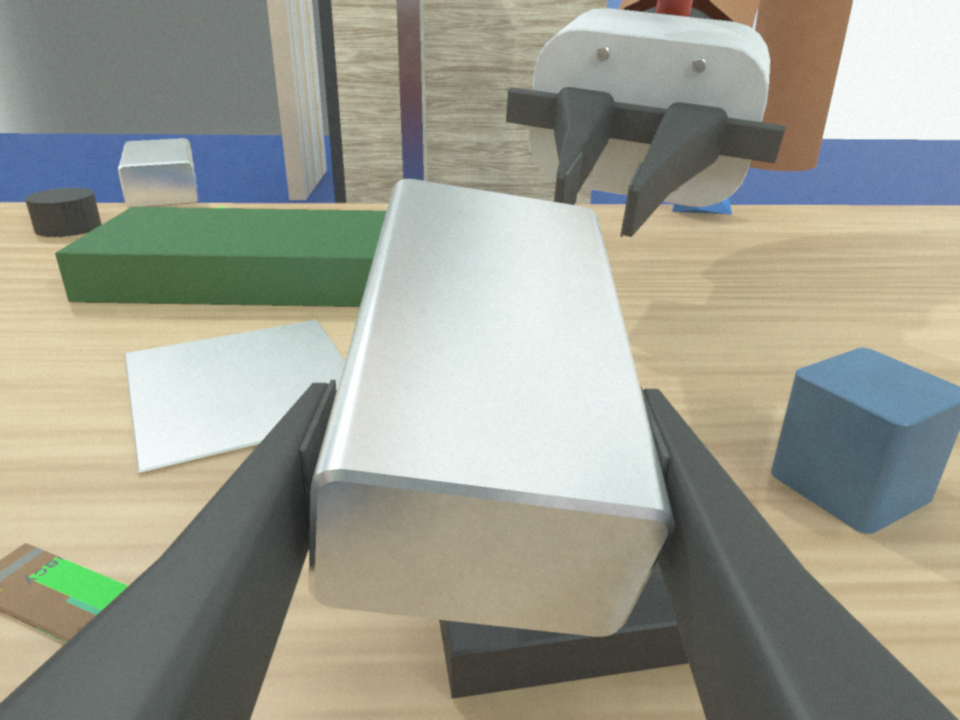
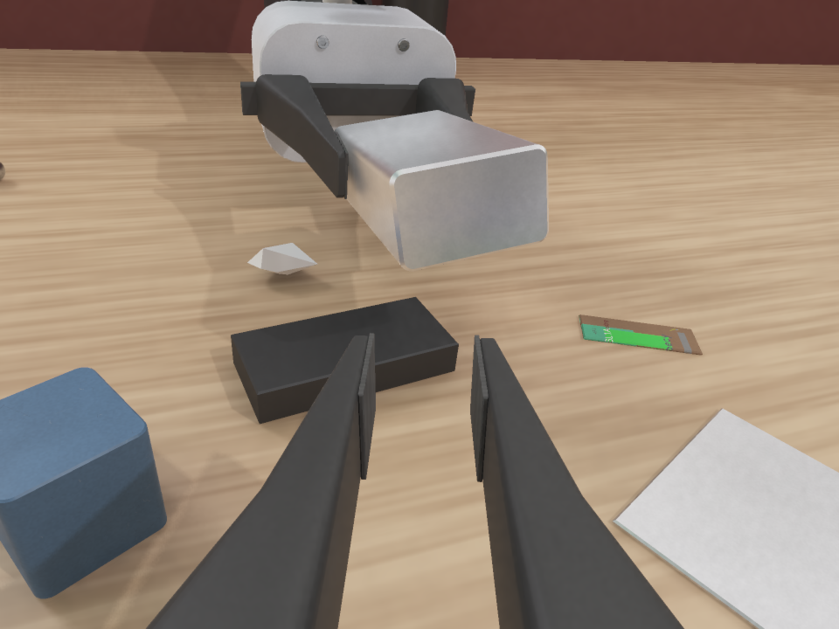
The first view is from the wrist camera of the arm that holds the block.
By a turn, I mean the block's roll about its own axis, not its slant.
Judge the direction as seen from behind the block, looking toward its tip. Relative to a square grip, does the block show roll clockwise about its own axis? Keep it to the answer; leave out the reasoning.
yes
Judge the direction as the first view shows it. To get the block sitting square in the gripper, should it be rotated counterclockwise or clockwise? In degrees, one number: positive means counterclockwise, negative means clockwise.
9
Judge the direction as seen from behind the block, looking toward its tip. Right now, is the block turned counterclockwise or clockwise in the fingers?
clockwise
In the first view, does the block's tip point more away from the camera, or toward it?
away
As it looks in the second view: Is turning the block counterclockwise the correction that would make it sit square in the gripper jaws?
no
